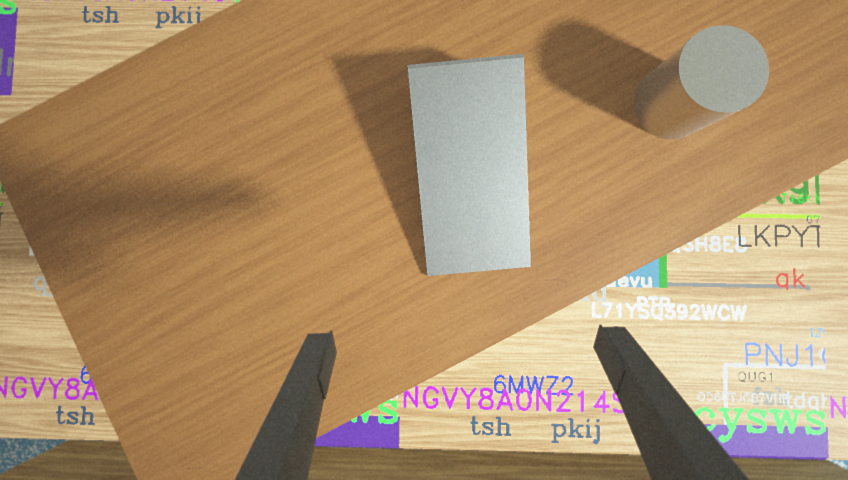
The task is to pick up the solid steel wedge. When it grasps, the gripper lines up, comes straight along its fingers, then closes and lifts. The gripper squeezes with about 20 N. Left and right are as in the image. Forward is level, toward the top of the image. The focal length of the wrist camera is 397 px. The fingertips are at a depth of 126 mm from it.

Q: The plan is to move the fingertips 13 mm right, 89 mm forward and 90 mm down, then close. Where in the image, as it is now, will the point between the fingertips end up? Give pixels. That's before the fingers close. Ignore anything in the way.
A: (473, 145)

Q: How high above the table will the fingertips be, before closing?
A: 16 mm

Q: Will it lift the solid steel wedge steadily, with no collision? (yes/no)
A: yes

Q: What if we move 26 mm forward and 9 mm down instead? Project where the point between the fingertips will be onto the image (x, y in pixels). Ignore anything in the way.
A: (461, 256)

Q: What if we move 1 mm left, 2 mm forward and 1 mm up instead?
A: (461, 332)
